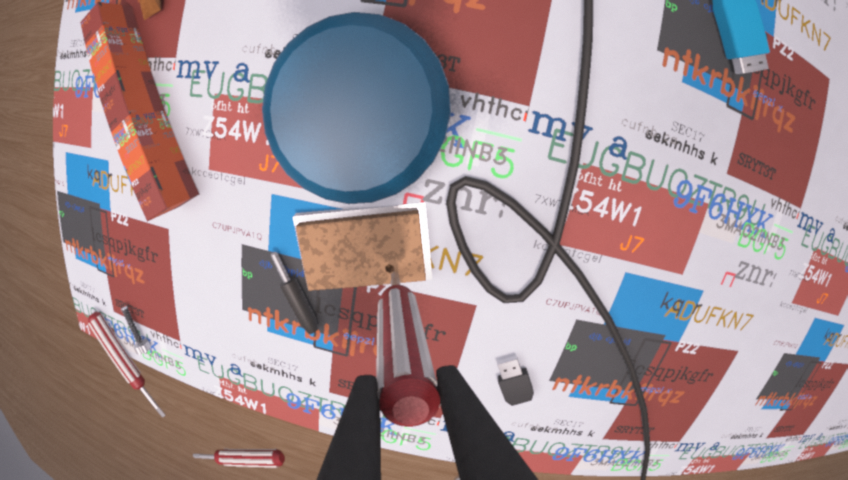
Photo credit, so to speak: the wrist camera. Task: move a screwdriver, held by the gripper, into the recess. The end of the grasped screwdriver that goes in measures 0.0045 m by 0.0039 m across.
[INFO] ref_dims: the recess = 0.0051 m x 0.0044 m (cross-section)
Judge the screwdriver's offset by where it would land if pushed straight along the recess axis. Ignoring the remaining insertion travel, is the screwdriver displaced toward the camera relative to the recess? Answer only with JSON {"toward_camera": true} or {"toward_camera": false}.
{"toward_camera": false}
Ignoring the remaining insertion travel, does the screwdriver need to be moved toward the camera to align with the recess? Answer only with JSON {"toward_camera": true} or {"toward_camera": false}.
{"toward_camera": true}
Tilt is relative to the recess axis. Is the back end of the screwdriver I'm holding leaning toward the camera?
Yes.
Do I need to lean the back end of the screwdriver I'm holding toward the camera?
No.
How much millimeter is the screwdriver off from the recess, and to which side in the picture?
3 mm to the right
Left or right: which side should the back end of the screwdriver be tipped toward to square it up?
Left
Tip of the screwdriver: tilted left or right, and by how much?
Left by 3.6°
